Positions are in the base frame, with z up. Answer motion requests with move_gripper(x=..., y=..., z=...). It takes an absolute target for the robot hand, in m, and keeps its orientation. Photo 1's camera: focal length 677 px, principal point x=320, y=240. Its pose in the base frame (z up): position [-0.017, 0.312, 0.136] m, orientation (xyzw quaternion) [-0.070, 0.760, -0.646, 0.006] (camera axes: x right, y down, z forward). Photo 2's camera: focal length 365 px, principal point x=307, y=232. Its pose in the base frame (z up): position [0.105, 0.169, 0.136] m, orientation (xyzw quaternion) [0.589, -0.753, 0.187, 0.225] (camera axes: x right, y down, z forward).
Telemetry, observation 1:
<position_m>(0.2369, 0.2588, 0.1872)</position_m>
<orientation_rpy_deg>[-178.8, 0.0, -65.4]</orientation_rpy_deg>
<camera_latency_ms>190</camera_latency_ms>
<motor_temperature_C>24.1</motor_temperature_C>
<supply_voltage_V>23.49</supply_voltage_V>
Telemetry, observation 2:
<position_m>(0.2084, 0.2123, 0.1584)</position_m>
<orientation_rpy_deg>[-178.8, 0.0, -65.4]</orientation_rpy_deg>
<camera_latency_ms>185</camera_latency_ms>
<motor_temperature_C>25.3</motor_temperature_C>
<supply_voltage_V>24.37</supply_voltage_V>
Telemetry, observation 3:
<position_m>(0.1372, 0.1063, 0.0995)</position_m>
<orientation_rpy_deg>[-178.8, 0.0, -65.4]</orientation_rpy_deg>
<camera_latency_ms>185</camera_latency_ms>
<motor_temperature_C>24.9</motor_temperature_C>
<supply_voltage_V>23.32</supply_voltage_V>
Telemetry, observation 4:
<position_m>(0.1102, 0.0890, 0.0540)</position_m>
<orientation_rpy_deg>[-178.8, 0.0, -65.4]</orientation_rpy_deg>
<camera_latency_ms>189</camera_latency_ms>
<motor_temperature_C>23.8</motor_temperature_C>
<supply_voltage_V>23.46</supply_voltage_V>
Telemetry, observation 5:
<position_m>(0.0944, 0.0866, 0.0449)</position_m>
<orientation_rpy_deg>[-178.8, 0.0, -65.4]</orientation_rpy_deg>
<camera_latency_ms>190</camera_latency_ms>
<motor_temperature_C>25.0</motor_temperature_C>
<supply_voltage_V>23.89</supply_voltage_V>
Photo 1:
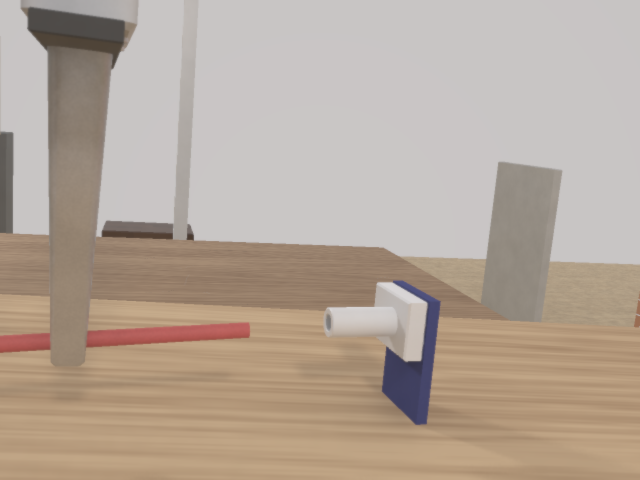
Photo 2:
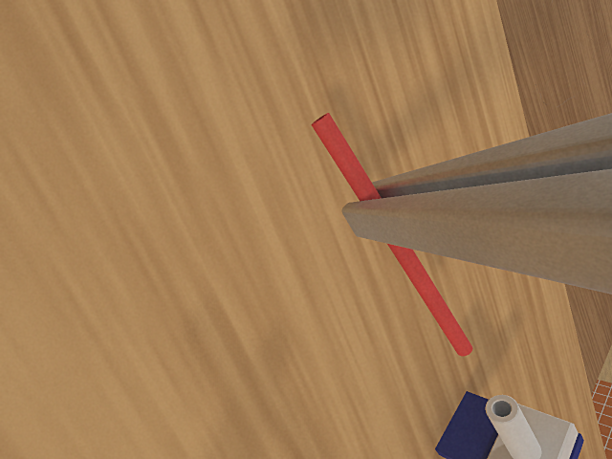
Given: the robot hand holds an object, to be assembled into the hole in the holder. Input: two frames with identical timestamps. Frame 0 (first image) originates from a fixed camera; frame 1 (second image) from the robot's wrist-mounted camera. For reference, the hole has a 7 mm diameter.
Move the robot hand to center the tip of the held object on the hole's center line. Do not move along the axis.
move_gripper(x=0.0942, y=0.0871, z=0.0476)

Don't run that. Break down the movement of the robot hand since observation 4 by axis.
(-0.0158, -0.0024, -0.0091)

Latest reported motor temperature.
25.0 C
